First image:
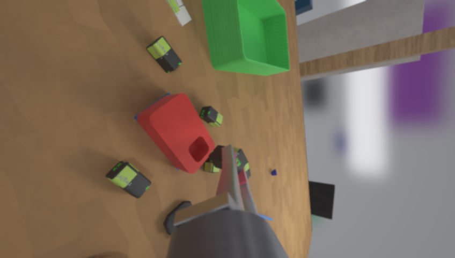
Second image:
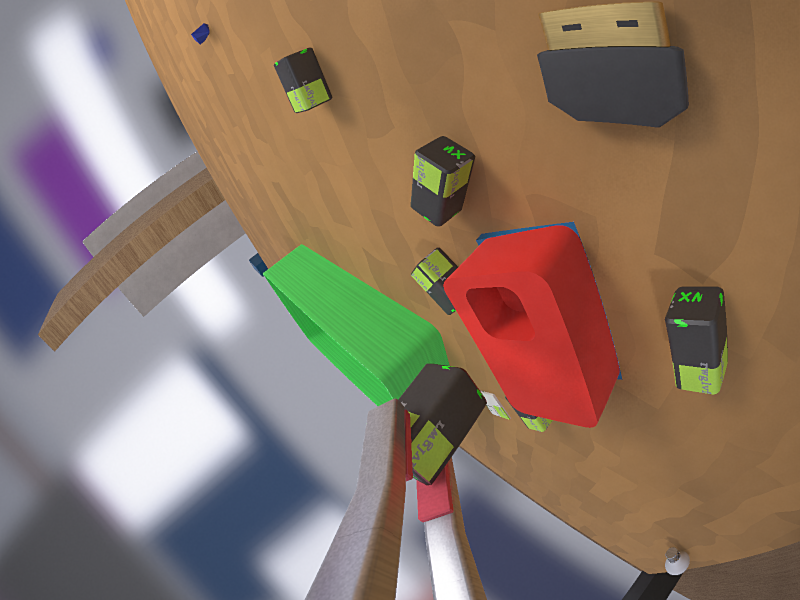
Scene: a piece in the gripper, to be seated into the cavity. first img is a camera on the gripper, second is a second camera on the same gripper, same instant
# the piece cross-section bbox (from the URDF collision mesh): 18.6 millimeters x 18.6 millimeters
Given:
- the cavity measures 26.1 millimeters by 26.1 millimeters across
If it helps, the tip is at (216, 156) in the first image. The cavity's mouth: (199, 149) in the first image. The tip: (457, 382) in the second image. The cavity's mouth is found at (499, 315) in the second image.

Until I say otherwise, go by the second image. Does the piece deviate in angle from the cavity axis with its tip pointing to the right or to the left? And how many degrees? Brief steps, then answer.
Tip at (457, 382)
20 mm back along its center line: (422, 430)
If it were straight, that would be at (419, 428)
The difference has a component of 4.1 px to the right
At about 3.23 px/mm, that's 4.1 / 3.23 = 1.3 mm
Its back end leans asin(1.3 / 20) = 4° that way, so its tip points to the left
Answer: Left, 4°
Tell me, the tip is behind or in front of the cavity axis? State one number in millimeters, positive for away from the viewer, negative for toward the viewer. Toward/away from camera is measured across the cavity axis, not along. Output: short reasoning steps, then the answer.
The second image: tip at (457, 382), cavity at (499, 315)
The first image: tip at (216, 156), cavity at (199, 149)
Let g be the gap along the axis, d the offset away from the second image's camera, and s the offset to the right in the second image
s ≈ 2.8 mm
In the second image it looks 25.5 mm out along the axis: 0.81 g + 0.58 d - 0.01 s = 25.5
In the first image it looks 3.2 mm across the axis (down is positive): -1.0 d + 0.04 s = 3.2
Solving: g = 33.7 mm, d = -3.1 mm
Answer: -3.1
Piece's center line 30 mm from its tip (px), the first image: (237, 161)
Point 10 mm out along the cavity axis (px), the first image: (204, 150)
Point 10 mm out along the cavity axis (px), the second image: (486, 332)
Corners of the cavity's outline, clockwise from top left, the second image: (460, 289), (513, 285), (539, 342), (488, 338)
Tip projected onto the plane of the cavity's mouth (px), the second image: (508, 315)
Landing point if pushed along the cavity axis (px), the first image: (197, 151)
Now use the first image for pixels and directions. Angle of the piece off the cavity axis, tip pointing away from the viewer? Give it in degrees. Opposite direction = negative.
4
